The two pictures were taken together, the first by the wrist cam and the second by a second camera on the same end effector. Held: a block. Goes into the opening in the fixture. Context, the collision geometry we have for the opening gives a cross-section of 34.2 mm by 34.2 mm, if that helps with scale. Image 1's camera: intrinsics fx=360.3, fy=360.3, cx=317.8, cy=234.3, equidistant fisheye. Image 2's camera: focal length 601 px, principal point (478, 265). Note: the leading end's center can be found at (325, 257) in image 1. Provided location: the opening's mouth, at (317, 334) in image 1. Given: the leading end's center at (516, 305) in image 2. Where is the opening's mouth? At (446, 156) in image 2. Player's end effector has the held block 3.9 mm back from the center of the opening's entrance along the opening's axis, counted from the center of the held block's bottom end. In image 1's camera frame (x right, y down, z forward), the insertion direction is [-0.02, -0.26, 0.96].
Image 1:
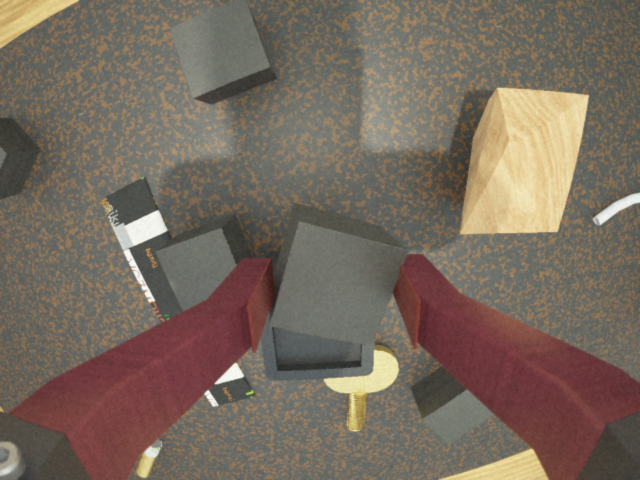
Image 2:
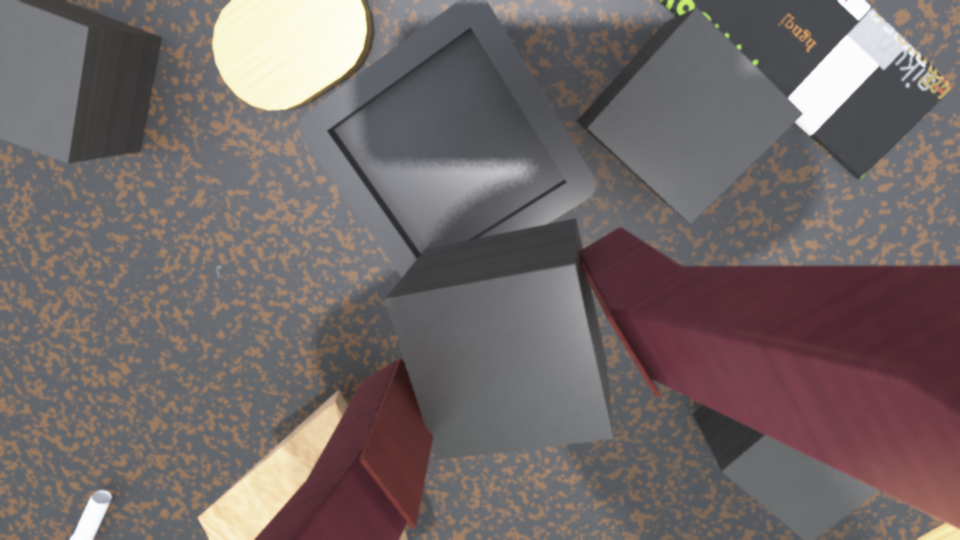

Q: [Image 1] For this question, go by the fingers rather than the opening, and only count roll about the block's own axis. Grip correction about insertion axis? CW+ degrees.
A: -19°
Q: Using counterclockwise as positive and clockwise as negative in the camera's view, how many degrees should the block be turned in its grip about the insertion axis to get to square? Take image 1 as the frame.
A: +19°
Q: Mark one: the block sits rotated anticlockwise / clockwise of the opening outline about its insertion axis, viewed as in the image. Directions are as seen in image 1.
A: clockwise
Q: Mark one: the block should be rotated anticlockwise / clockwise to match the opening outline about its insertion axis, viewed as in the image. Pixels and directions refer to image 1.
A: anticlockwise
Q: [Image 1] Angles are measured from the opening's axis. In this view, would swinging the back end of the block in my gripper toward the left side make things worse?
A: No
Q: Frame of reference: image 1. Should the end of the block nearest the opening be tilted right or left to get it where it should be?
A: right
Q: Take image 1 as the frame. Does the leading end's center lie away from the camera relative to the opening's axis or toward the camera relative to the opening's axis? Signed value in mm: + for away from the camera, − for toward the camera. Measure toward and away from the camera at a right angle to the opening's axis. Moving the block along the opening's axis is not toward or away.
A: -32.3
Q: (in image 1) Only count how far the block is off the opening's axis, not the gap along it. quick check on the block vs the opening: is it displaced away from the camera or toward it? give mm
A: toward the camera, 32.3 mm
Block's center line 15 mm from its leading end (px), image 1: (331, 273)
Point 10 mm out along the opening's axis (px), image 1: (317, 348)
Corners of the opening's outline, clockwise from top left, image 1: (268, 295), (361, 291), (361, 366), (277, 371)
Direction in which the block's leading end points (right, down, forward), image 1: [-0.11, -0.26, 0.96]
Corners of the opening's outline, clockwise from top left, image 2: (326, 130), (470, 27), (566, 182), (425, 271)
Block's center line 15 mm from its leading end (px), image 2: (508, 337)
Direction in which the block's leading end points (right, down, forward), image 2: [0.16, -0.32, 0.93]
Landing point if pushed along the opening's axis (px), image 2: (516, 298)
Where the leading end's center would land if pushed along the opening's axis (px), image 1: (324, 253)
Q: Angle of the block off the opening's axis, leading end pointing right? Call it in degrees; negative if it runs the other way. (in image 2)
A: 5
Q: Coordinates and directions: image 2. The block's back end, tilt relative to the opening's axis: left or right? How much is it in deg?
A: 5° left
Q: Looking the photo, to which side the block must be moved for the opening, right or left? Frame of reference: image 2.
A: Left
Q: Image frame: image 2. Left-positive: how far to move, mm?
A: 14.3 mm
